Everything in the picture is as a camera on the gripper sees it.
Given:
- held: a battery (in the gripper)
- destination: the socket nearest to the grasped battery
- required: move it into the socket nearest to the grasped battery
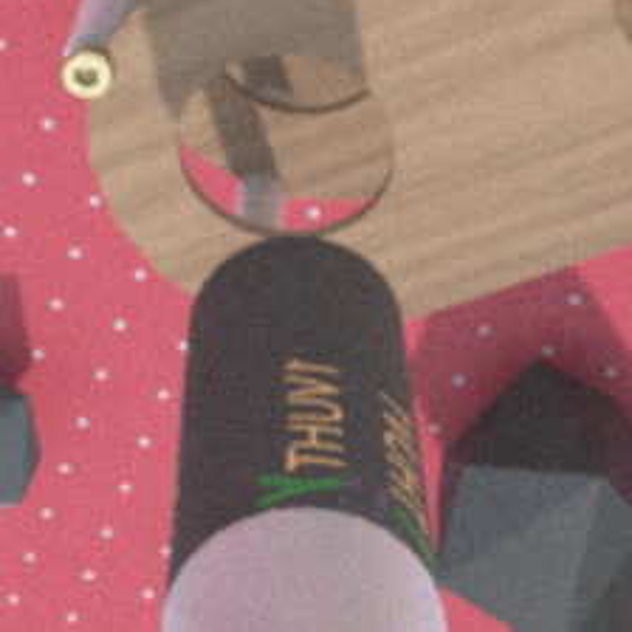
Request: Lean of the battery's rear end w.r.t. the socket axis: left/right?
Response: Right
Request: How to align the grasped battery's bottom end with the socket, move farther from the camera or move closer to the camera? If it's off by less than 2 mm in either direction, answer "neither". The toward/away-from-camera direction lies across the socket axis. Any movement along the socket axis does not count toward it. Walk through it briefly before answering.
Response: Tip at (295, 331), socket at (285, 149)
Gap along the axis ≈ 14.5 mm
Pushed straight in, it lands at (306, 229)
Its miss has a component of 76.7 px farther from the camera
Scale that way ≈ 9.13 px/mm
Offset = 76.7 / 9.13 = 8.4 mm
=> Closer
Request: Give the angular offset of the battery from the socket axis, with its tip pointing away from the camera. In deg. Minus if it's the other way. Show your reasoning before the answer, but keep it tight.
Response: If it were straight, the battery would be seen about 39° from end-on
It's seen about 29° from end-on
Its rear end leans 39 - 29 = 10° closer to the camera, so its tip points farther from the camera
=> +10
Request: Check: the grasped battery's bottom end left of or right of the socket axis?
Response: Right
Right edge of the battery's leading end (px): (402, 341)
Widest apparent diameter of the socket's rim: 219 px
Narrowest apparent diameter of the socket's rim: 183 px
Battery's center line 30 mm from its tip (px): (301, 547)
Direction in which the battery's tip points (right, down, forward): [0.00, -0.26, 0.97]
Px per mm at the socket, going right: 11.1
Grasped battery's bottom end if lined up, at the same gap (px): (273, 247)
